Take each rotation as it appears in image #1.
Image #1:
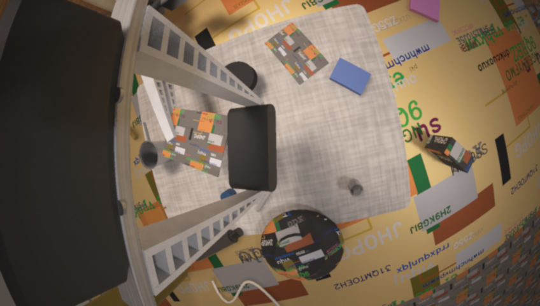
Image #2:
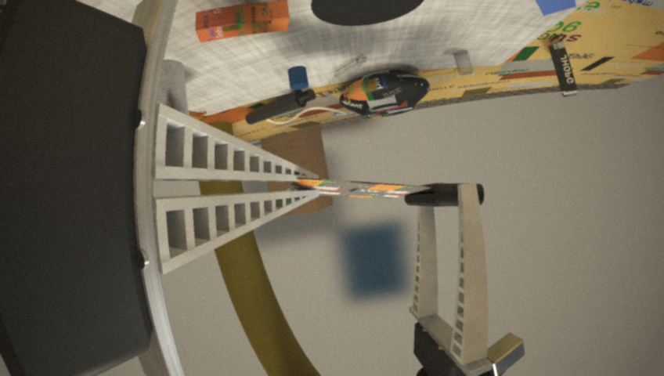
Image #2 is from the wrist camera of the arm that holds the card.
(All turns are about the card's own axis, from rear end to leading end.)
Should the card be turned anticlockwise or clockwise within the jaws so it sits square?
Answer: anticlockwise
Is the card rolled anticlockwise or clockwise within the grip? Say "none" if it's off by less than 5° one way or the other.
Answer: clockwise
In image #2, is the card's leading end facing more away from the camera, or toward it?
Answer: away
